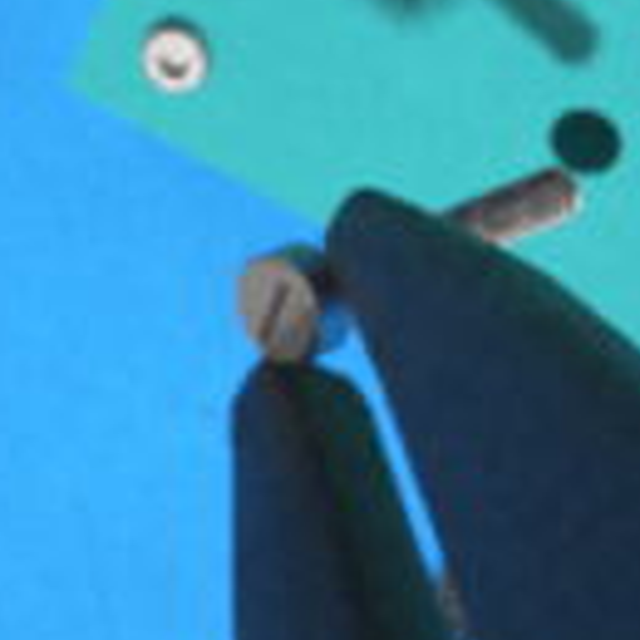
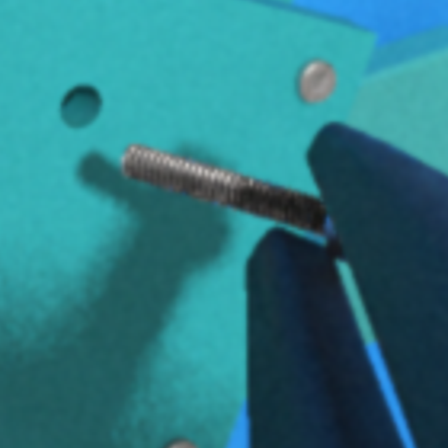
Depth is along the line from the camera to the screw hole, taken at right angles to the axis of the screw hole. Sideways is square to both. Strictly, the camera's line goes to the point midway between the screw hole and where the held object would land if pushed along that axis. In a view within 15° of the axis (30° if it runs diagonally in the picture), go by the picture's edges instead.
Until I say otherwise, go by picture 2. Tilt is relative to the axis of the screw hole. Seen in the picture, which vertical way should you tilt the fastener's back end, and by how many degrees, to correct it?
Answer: Down, 18°
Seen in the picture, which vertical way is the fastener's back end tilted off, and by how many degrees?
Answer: Up, 18°
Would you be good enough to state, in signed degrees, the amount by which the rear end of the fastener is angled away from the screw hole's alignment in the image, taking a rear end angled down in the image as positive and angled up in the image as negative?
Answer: -18°
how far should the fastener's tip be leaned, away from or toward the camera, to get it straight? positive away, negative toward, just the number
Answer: +21°
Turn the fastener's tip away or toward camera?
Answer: away
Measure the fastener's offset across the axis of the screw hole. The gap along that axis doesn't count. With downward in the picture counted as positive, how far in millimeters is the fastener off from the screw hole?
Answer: +1 mm
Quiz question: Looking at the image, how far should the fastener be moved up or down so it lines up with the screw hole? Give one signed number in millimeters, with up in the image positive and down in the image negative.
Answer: +1 mm
